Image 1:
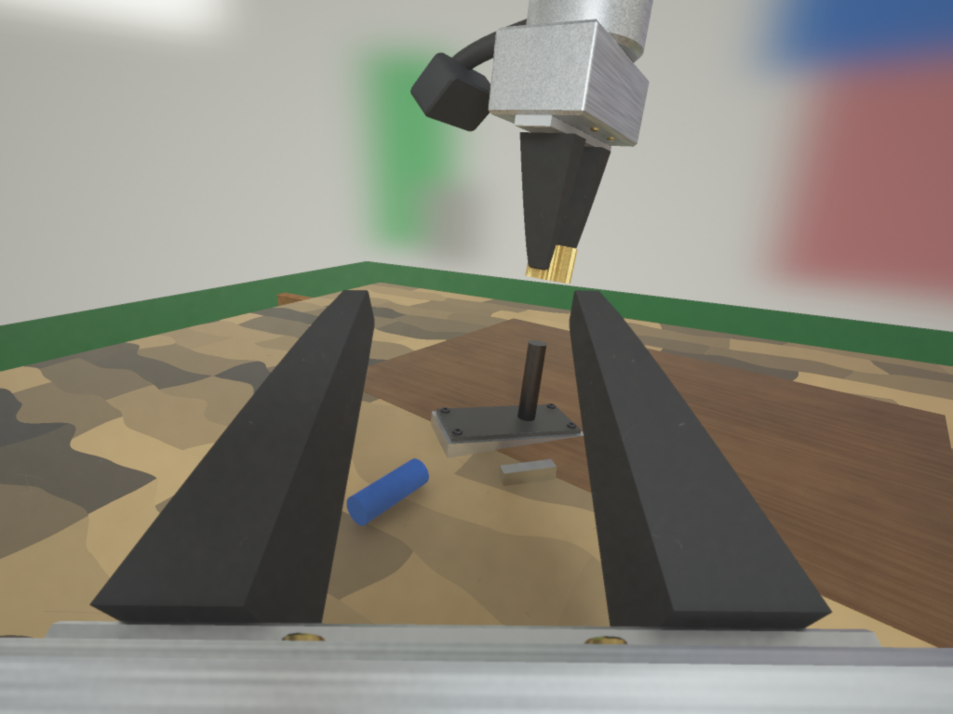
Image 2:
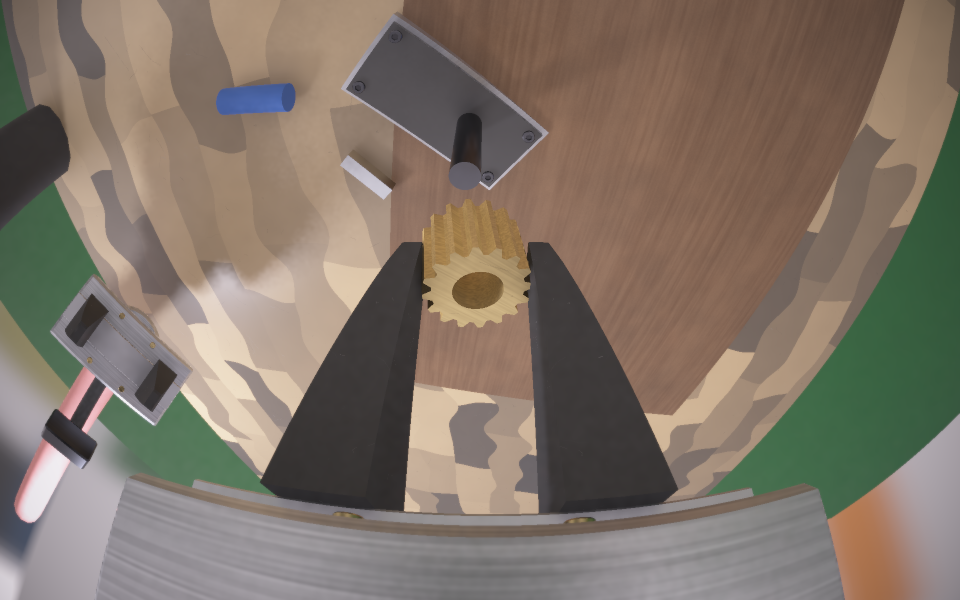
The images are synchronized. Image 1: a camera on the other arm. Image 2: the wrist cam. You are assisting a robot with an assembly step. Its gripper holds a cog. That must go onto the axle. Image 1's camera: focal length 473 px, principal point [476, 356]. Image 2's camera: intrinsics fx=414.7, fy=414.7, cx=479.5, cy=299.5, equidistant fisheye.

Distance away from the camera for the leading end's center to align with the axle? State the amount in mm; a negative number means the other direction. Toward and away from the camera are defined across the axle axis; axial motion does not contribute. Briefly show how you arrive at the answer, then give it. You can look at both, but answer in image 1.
Image 1: leading end at [547, 279], axle at [537, 343]
Image 2: leading end at [470, 240], axle at [464, 176]
Let g be the gap along the axis, d the offset away from image 1's camera, and s the offset to the right in image 1
s ≈ 0.3 mm
In image 1 it looks 45.5 mm out along the axis: 0.96 g + 0.27 d = 45.5
In image 2 it looks 3.7 mm across the axis (right is positive): 0.88 d + 0.47 s = 3.7
Solving: g = 46.3 mm, d = 4.0 mm
=> -4.0
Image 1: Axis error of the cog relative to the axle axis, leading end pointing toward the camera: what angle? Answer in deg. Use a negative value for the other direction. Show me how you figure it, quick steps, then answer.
If it were straight, the cog would be seen about 82° from end-on
It's seen about 88° from end-on
Its rear end leans 88 - 82 = 6° away from the camera, so its leading end points toward the camera
=> +6
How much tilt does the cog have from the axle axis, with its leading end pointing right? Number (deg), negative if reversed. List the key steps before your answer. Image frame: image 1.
Leading end at [547, 279]
10 mm back along its center line: [550, 265]
If it were straight, that would be at [549, 265]
The difference has a component of 0.7 px right
At about 1.44 px/mm, that's 0.7 / 1.44 = 0.5 mm
Its rear end leans asin(0.5 / 10) = 3° that way, so its leading end points left
=> -3
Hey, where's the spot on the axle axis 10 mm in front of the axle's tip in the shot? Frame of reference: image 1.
[539, 329]
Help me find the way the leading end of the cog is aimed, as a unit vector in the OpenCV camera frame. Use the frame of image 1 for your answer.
[-0.17, 0.96, 0.22]
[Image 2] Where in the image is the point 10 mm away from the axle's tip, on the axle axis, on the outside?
[463, 188]
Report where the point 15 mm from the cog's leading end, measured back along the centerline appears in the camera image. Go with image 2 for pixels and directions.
[475, 270]
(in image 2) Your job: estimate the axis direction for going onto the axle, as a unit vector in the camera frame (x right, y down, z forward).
[0.01, -0.72, 0.70]
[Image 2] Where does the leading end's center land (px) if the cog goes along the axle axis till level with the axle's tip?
[473, 173]
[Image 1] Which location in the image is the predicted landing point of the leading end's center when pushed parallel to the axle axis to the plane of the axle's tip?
[538, 341]
